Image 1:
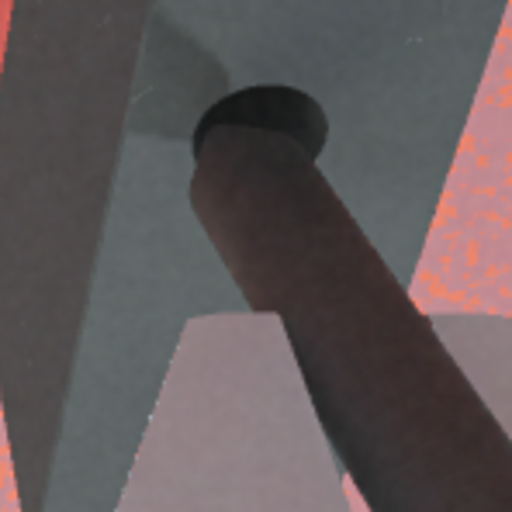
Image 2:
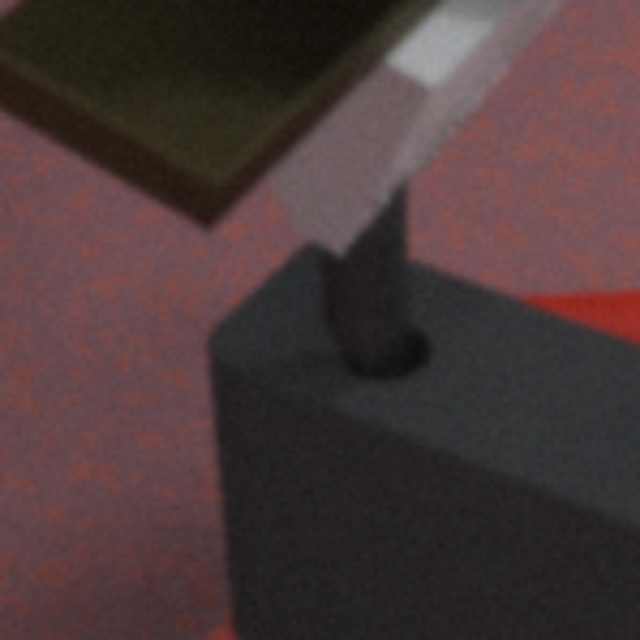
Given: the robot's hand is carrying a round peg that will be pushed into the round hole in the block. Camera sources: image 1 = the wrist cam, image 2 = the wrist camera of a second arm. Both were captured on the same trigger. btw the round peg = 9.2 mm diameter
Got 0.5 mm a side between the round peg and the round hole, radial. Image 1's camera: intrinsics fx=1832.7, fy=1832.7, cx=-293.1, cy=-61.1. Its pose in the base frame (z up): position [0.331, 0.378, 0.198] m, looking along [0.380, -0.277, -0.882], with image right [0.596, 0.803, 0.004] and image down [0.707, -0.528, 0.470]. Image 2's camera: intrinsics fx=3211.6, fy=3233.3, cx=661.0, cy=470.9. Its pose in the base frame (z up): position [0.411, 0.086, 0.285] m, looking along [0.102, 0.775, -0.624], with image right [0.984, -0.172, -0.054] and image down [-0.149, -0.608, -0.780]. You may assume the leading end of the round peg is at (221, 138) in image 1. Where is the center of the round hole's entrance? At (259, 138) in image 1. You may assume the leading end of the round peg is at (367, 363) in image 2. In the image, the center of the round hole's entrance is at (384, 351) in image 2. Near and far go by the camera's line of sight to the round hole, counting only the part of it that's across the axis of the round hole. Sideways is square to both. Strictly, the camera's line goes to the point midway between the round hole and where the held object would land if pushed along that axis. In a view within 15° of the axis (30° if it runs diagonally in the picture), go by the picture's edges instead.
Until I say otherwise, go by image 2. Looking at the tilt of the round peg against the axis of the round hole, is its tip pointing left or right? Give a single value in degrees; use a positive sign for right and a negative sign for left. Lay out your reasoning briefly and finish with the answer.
Tip at (367, 363)
10 mm back along its center line: (365, 280)
If it were straight, that would be at (363, 288)
The difference has a component of 1.7 px right
At about 9.62 px/mm, that's 1.7 / 9.62 = 0.2 mm
Its rear end leans asin(0.2 / 10) = 1° that way, so its tip points left
=> -1
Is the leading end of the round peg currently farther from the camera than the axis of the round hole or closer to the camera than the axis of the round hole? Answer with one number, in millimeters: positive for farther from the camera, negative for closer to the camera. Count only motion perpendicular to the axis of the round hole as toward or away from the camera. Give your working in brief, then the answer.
Image 2: tip at (367, 363), round hole at (384, 351)
Image 1: tip at (221, 138), round hole at (259, 138)
Let g be the gap along the axis, d the offset away from image 2's camera, and s the offset to the right in image 2
s ≈ -1.8 mm
In image 2 it looks -1.2 mm out along the axis: 0.78 g + 0.63 d = -1.2
In image 1 it looks -2.6 mm across the axis (right is positive): 0.99 d + 0.12 s = -2.6
Solving: g = 0.4 mm, d = -2.4 mm
=> -2.4
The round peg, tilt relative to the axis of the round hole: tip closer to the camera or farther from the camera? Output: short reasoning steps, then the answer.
If it were straight, the round peg would be seen about 51° from end-on
It's seen about 59° from end-on
Its rear end leans 59 - 51 = 8° farther from the camera, so its tip points closer to the camera
=> Closer
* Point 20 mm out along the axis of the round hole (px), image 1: (335, 328)
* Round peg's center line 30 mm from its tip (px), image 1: (405, 422)
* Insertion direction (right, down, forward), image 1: [0.00, -0.54, 0.84]
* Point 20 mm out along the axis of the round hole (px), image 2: (376, 198)
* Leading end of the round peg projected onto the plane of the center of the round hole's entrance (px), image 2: (367, 366)
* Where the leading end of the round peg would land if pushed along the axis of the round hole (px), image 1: (220, 135)
